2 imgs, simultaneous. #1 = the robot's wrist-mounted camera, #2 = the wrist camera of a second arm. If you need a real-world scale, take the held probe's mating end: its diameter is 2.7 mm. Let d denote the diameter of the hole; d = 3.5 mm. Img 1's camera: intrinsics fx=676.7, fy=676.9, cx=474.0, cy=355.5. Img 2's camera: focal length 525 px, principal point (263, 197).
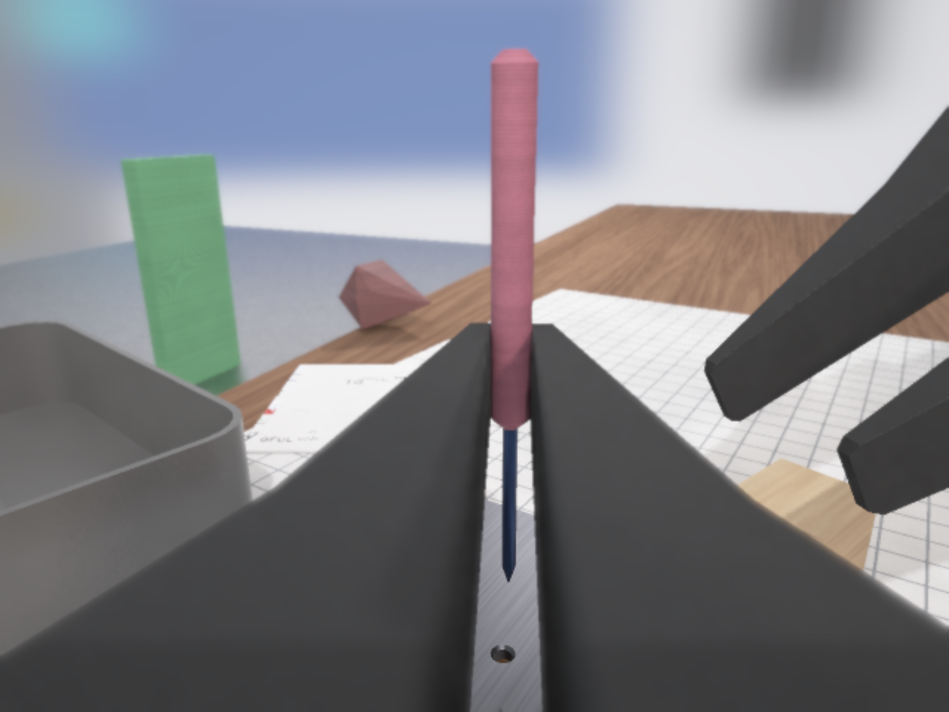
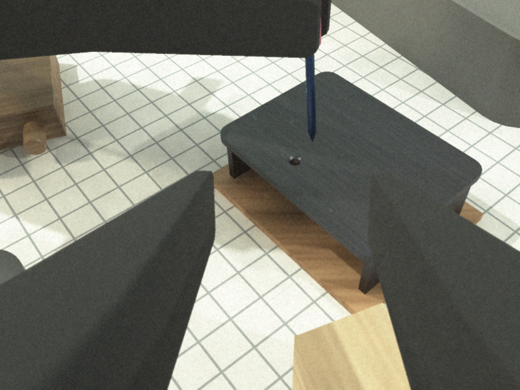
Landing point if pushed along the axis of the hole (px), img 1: (507, 631)
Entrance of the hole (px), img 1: (502, 653)
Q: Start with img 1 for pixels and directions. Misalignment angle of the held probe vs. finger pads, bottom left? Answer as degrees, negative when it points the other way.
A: -0.1
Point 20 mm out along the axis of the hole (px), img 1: (503, 566)
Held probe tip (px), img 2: (312, 141)
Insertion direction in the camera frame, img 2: [0.03, 0.66, 0.75]
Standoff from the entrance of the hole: 11.9 mm
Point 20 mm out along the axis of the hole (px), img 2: (296, 116)
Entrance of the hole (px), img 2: (295, 160)
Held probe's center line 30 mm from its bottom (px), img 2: (309, 62)
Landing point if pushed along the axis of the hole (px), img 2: (310, 166)
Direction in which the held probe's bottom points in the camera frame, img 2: [0.09, 0.68, 0.73]
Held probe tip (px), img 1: (508, 581)
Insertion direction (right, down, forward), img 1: [0.00, 0.94, 0.33]
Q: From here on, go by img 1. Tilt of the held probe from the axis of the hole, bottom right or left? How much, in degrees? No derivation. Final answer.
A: Right, 0.1°
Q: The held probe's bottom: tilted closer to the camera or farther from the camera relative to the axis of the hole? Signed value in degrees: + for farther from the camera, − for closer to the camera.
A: 4.3
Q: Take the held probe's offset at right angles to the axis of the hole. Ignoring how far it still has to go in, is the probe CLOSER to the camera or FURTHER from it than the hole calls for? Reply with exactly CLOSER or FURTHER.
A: FURTHER
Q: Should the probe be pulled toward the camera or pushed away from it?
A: pulled
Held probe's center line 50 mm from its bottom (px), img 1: (511, 344)
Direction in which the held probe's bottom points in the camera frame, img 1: [0.01, 0.92, 0.40]
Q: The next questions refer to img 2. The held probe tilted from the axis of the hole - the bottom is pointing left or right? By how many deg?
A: Right, 4.1°
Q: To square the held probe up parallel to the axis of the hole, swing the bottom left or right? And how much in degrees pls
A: Left, 4.1°
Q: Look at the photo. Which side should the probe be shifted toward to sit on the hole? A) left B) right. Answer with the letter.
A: A
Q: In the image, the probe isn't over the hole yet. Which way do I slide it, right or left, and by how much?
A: Left, 5.6 mm
